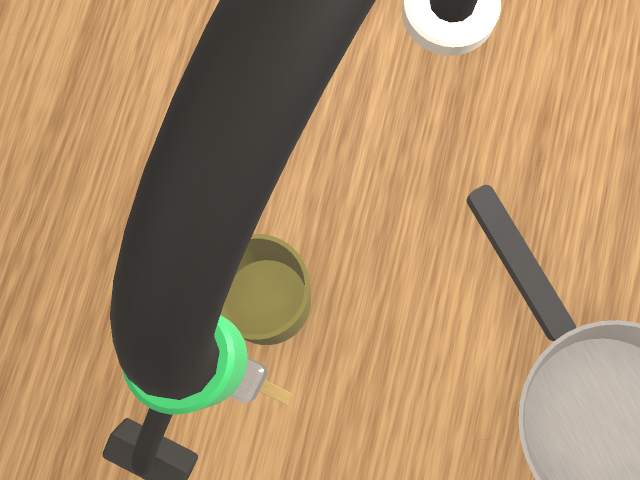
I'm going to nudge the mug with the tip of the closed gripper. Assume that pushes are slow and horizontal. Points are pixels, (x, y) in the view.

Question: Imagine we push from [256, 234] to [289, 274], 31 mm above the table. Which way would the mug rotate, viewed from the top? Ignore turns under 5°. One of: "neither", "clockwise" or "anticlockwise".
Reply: clockwise
